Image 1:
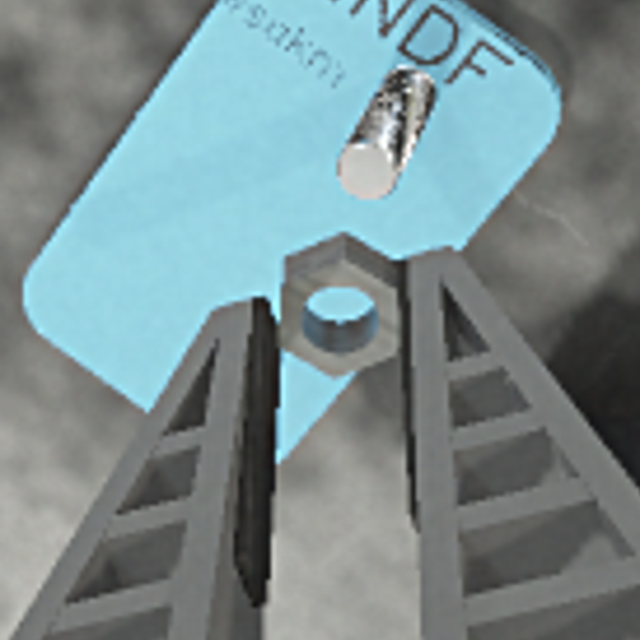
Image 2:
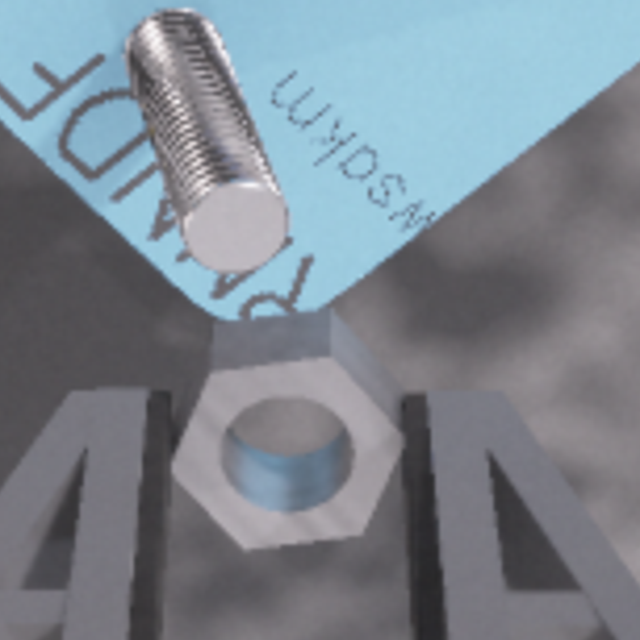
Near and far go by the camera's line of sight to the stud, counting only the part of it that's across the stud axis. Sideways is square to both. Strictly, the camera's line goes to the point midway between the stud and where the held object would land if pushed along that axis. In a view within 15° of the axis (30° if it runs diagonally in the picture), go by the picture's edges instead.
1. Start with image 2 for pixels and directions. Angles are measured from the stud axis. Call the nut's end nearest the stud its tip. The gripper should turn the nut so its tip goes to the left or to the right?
So the tip goes to the left.
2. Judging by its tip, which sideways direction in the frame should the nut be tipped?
Left
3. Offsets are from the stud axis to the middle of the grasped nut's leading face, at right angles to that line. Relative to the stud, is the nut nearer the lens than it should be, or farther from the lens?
Nearer
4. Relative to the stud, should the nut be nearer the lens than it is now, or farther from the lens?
Farther
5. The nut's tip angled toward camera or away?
away
